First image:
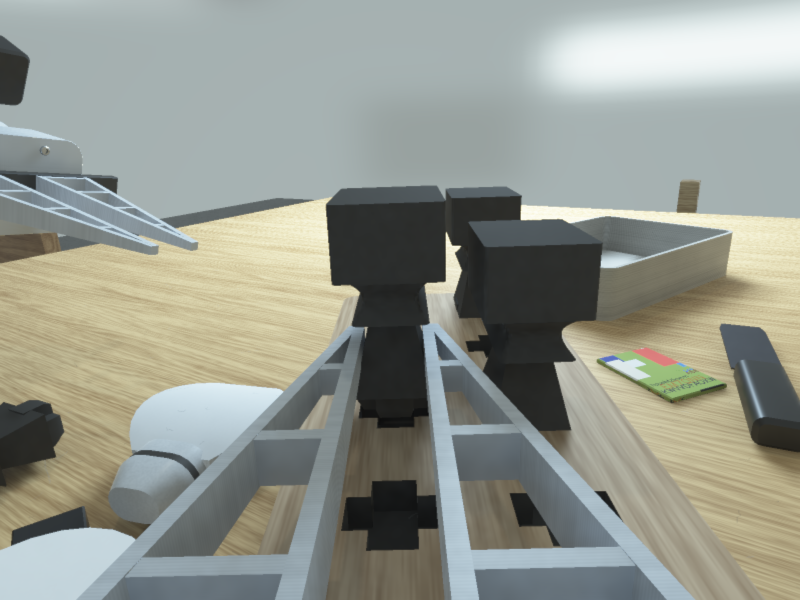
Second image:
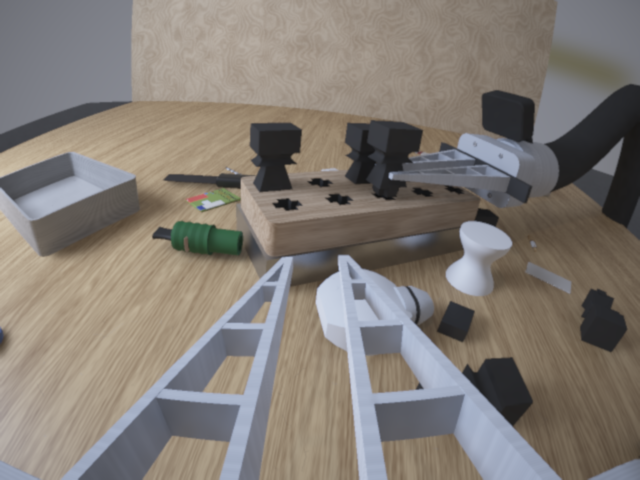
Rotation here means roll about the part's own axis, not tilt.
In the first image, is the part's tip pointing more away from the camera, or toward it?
Away
